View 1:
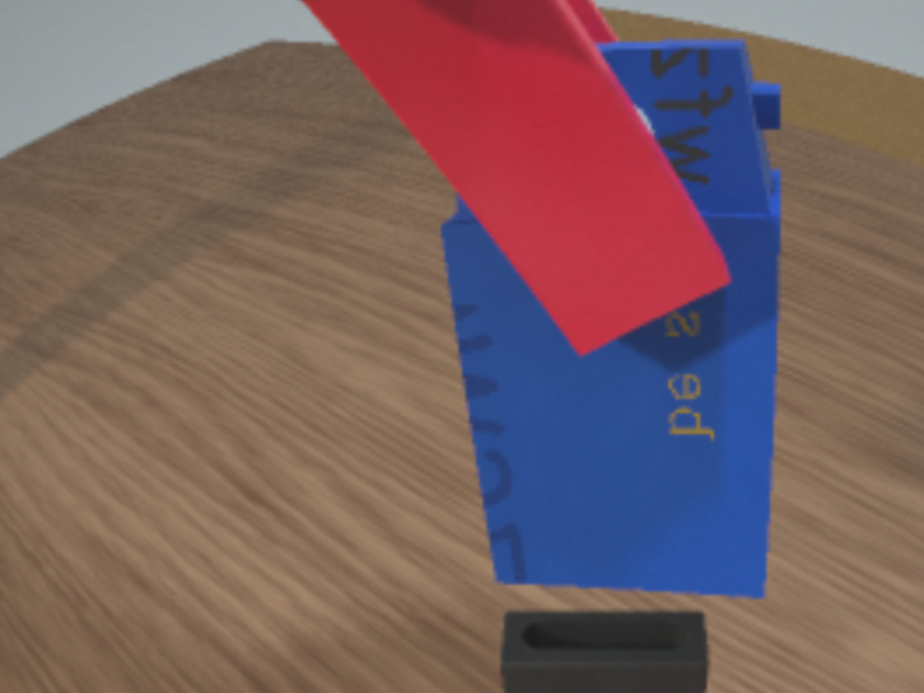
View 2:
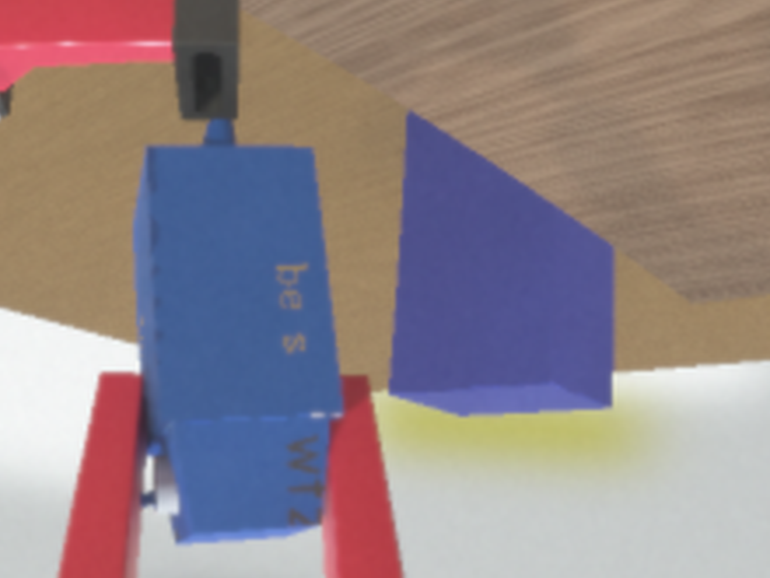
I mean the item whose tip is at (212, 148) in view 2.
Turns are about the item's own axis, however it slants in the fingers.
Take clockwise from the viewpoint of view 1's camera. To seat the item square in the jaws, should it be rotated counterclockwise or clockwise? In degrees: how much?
9 degrees counterclockwise
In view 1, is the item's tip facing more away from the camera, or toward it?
Away
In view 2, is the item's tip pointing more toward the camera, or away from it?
Away
